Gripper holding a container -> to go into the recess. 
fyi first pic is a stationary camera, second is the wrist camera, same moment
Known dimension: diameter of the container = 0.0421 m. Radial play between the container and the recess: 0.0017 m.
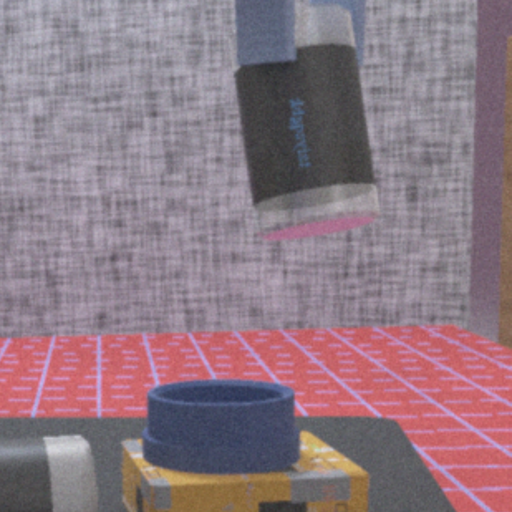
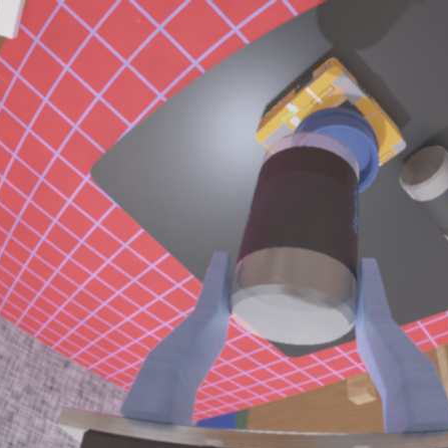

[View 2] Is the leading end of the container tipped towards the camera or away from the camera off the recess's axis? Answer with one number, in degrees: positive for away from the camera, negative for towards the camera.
-11
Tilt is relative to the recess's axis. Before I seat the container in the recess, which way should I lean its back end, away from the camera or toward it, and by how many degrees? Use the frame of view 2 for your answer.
Toward the camera, by 11 degrees.
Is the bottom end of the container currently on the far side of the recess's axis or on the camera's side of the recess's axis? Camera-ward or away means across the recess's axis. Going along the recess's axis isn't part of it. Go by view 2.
camera's side
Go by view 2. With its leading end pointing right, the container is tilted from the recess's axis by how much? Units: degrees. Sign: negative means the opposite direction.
6
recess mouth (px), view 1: (219, 390)
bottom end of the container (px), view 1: (318, 229)
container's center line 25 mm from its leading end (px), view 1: (307, 158)
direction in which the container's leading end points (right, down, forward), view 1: [0.13, 0.99, -0.04]
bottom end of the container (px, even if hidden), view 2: (310, 167)
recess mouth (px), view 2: (336, 164)
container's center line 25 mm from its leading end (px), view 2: (304, 209)
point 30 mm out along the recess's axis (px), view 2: (340, 190)
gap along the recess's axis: 58 mm
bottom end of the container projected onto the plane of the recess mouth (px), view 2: (310, 118)
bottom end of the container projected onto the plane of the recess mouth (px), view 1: (317, 390)
